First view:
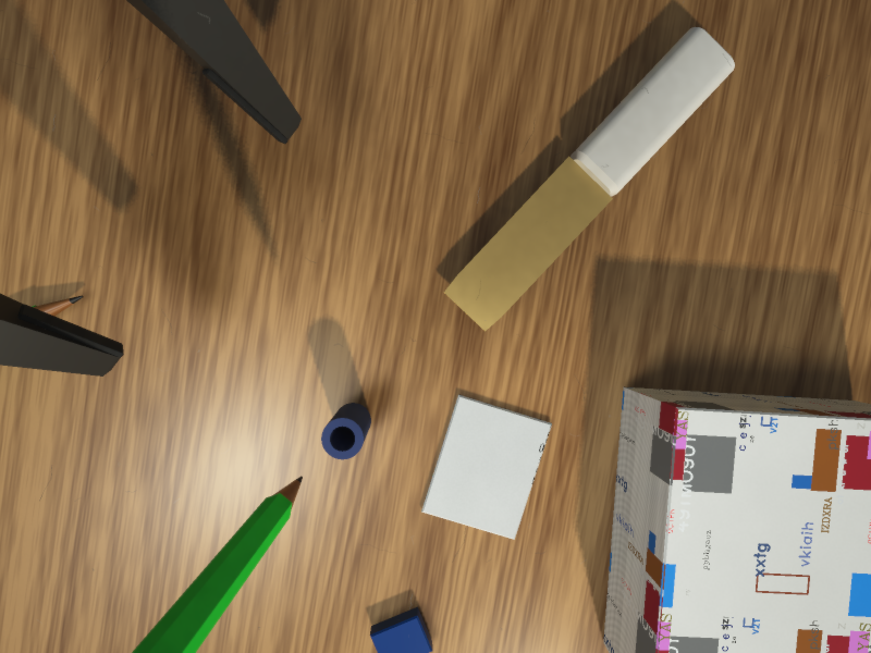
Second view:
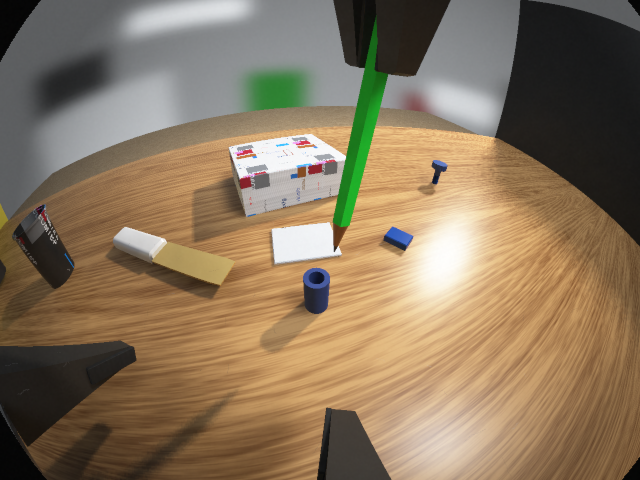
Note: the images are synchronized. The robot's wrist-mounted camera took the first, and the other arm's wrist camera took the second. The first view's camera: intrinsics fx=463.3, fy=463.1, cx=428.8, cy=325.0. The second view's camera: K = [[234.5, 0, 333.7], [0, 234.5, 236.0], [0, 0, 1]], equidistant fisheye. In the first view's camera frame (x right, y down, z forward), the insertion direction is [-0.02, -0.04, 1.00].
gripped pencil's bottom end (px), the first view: (301, 477)
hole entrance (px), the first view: (342, 438)
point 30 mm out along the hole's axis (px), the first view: (323, 470)
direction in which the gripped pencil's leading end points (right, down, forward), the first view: [0.06, -0.10, 0.99]
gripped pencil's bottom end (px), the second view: (334, 251)
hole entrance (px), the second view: (316, 277)
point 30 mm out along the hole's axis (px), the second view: (317, 232)
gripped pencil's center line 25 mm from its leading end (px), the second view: (345, 203)
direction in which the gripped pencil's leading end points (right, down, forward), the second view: [-0.16, 0.73, 0.67]
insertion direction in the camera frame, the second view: [-0.06, 0.76, 0.65]
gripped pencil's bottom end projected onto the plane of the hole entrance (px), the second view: (331, 284)
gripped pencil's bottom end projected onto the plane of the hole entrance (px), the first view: (319, 451)
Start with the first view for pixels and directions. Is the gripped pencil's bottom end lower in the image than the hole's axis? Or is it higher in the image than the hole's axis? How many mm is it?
4.2 mm lower
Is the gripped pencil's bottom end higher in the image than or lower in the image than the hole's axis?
lower
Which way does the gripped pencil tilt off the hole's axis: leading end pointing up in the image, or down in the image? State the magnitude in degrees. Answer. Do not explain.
3.9 deg up
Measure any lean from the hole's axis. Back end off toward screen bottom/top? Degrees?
Toward screen bottom, 3.9°
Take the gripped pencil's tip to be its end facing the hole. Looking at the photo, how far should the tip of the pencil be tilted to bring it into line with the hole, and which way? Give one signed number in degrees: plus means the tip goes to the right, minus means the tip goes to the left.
-4.7°
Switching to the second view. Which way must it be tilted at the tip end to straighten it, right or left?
right
